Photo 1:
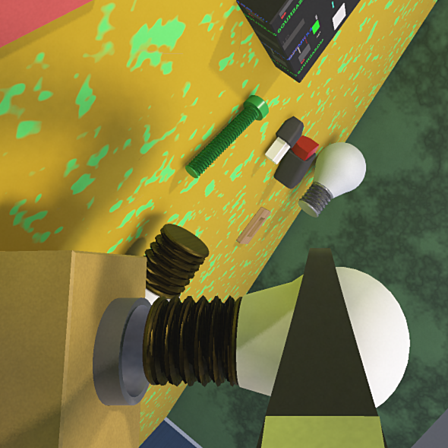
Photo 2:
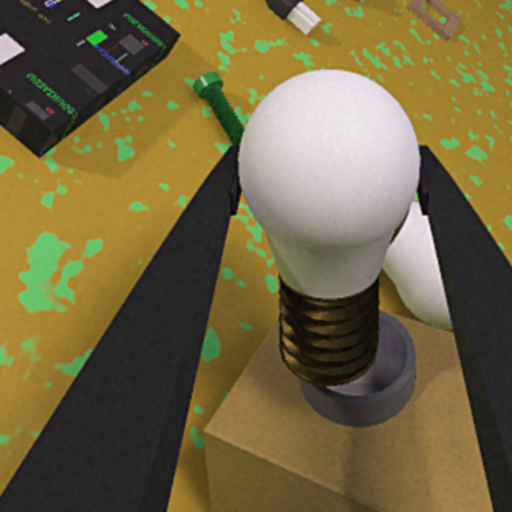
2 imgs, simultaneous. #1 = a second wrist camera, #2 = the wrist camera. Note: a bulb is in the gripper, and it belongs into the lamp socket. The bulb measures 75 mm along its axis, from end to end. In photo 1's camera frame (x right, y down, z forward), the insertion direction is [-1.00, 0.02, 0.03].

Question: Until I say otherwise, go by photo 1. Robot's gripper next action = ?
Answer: Tilt the bulb's tail end 2 degrees to the near side, pivoting on its leading end. Shift the bulb 3 mm toward the bottom of the picture and 9 mm to the far side. Then guide it straight in.
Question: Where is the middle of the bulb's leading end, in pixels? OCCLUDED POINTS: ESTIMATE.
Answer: (155, 339)
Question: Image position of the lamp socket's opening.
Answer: (139, 349)
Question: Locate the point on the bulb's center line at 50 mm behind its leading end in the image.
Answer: (323, 340)
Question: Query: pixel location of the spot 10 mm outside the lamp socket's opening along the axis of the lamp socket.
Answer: (171, 349)
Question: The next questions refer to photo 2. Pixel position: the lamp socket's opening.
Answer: (356, 350)
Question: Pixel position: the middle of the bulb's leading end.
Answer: (329, 347)
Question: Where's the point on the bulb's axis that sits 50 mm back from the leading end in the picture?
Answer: (329, 174)
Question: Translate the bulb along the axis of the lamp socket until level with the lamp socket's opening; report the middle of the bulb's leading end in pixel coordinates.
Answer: (330, 371)
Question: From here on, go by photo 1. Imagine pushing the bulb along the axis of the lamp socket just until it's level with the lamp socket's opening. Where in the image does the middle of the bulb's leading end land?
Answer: (129, 340)
